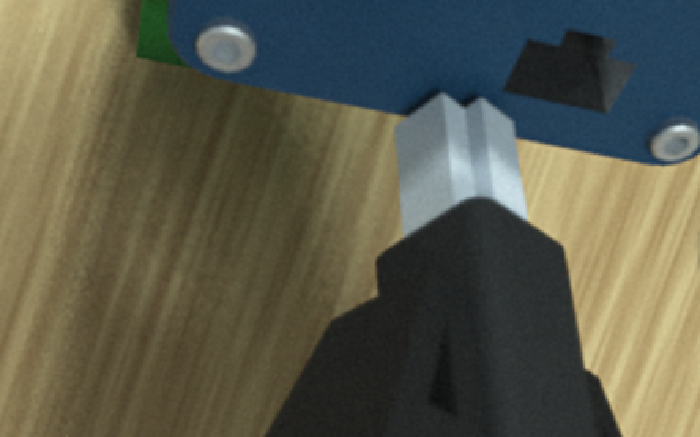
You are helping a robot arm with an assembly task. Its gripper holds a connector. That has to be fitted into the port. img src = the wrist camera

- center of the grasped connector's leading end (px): [456, 135]
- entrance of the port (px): [569, 78]
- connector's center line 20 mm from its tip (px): [475, 296]
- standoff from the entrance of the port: 1.3 mm
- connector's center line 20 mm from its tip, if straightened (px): [473, 291]
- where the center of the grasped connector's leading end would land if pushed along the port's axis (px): [455, 126]
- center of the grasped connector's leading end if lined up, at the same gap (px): [570, 87]

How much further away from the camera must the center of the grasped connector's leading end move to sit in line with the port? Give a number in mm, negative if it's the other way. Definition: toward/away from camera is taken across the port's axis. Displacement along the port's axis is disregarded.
-4.0

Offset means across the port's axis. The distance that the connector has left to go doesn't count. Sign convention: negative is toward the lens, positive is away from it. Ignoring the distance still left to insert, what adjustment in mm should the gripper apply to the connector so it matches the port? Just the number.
-4.0

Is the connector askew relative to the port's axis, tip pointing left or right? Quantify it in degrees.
0°

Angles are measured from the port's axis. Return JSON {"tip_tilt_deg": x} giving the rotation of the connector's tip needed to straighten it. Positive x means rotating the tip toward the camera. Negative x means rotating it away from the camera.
{"tip_tilt_deg": -2}

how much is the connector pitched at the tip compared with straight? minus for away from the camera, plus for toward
+2°

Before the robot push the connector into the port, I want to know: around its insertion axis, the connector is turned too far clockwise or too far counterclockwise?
Too far clockwise
